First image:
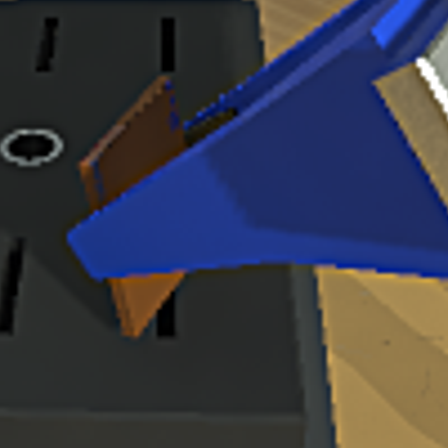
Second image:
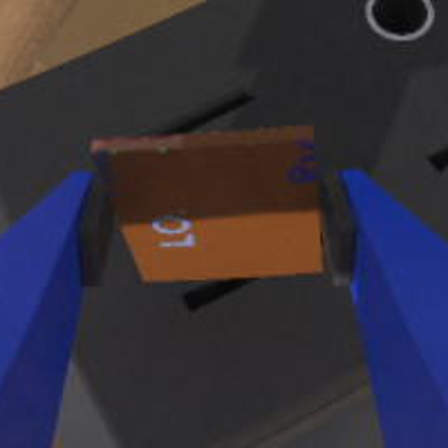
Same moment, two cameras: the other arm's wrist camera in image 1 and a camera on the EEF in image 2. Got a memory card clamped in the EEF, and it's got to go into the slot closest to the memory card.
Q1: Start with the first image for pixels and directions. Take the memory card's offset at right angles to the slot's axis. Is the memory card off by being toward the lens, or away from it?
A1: Toward the lens, 5.1 mm.
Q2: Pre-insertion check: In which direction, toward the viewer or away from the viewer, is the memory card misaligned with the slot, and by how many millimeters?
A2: Toward the viewer, 5.1 mm
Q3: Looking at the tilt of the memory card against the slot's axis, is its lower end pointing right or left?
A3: Right
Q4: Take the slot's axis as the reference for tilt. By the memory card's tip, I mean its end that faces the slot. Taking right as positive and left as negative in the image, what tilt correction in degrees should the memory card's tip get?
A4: -11.4°
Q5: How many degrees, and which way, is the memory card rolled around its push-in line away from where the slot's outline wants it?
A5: 28.0° clockwise.
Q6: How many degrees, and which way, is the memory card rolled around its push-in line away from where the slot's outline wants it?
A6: 28.0° clockwise.
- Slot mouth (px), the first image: [166, 286]
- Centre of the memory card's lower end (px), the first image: [167, 289]
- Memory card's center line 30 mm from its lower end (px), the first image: [129, 129]
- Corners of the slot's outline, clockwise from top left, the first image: [158, 240], [176, 240], [175, 337], [156, 336]
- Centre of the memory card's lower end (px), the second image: [232, 272]
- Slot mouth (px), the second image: [264, 262]
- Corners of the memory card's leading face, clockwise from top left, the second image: [145, 268], [321, 259], [322, 272], [144, 281]
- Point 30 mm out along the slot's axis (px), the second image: [268, 183]
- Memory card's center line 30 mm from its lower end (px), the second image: [203, 150]
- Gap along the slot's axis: 3.5 mm
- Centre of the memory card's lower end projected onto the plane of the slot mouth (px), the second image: [233, 279]
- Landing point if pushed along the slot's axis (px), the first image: [166, 306]
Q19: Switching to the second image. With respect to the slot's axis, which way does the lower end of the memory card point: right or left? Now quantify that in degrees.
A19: Right, 4.9°
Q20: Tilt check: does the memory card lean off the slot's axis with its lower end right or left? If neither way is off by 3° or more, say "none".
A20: Right
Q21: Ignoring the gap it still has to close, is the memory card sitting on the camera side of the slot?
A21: Yes
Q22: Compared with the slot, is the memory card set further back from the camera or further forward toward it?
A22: Further forward
